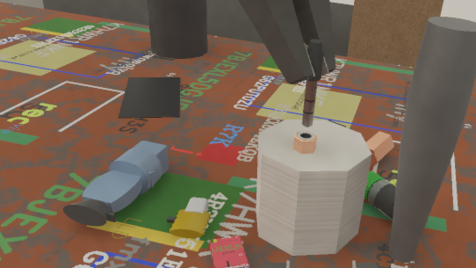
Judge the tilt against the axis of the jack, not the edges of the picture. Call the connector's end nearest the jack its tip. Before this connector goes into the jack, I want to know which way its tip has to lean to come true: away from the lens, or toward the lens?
Toward the lens

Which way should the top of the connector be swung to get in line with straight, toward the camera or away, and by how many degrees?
Away from the camera, 3°
